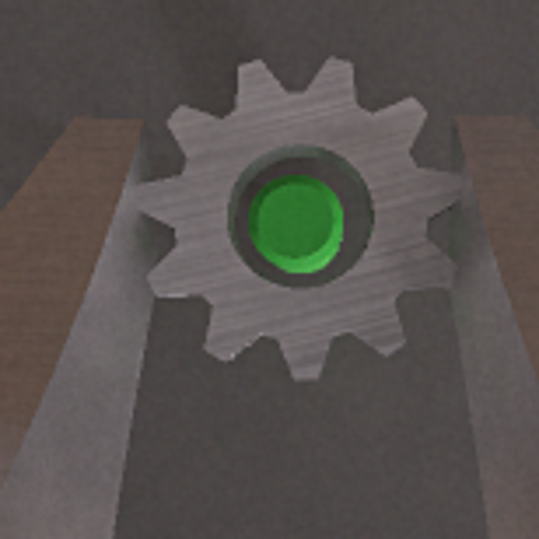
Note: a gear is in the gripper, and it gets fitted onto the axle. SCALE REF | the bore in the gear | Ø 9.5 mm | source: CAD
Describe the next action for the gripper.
It's lined up and straight, so push it straight on.
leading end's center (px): [302, 222]
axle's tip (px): [295, 220]
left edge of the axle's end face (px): [257, 220]
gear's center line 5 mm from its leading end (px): [301, 218]
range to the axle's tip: 10.9 cm
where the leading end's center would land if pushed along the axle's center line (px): [304, 230]
